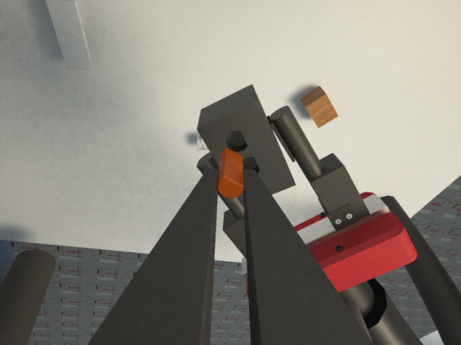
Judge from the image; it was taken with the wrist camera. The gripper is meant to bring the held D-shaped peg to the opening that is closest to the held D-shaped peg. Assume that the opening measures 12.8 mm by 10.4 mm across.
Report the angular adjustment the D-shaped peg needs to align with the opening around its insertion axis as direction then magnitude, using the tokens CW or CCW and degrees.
CW 35

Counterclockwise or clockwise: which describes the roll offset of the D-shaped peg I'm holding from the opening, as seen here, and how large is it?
Counterclockwise, 35°.

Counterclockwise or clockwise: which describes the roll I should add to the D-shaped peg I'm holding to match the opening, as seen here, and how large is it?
Clockwise, 35°.

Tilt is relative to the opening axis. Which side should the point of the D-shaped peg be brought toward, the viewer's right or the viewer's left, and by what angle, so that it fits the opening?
The viewer's left, 2°

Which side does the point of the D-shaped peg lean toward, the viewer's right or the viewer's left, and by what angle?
The viewer's right, 2°

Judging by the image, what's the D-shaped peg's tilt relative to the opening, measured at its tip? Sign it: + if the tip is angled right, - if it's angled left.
2°

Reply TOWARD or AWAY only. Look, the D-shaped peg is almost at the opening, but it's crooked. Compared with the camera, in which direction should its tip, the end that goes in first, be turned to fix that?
TOWARD

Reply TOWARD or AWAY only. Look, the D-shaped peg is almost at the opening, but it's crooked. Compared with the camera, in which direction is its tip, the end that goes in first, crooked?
AWAY

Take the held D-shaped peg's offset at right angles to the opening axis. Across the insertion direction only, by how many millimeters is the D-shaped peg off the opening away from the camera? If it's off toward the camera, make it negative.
+1.4 mm

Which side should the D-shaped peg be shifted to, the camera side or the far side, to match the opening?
The camera side, 1.4 mm.

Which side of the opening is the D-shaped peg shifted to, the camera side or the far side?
The far side, 1.4 mm.

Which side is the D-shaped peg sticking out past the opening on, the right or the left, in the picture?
left

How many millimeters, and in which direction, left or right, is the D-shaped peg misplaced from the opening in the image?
3.6 mm, left

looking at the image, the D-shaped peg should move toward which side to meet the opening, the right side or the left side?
the right side
